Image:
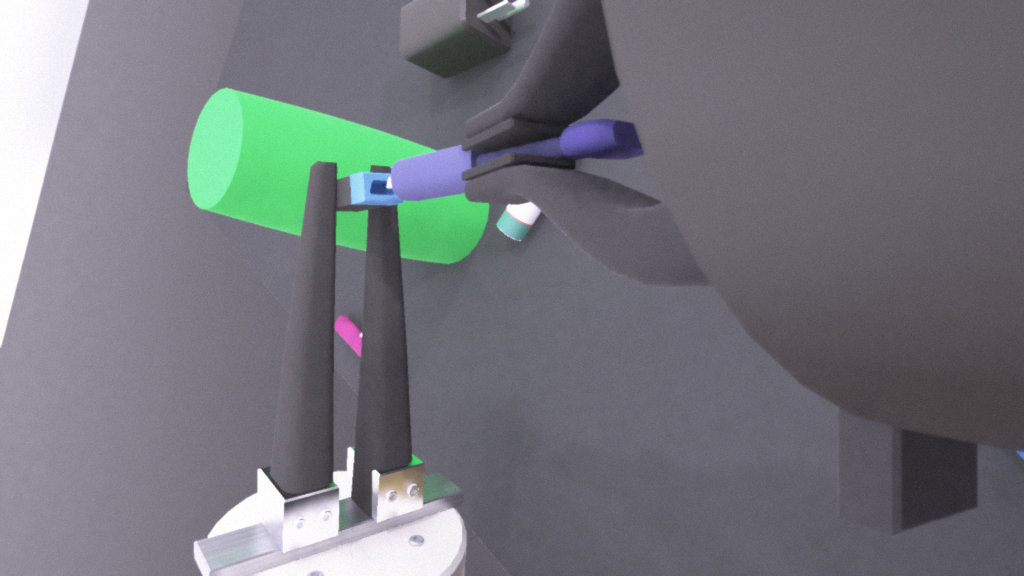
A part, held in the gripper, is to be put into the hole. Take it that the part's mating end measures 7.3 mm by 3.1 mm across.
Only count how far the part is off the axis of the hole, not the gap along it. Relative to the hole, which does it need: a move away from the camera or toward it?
away
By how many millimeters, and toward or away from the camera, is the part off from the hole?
1.3 mm toward the camera.
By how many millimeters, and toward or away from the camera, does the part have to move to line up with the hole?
1.3 mm away from the camera.
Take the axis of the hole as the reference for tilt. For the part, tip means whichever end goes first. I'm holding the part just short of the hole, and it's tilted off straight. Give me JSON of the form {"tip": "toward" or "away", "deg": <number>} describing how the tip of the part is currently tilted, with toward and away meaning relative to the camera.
{"tip": "toward", "deg": 6}
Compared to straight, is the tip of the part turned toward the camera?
Yes
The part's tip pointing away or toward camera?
toward
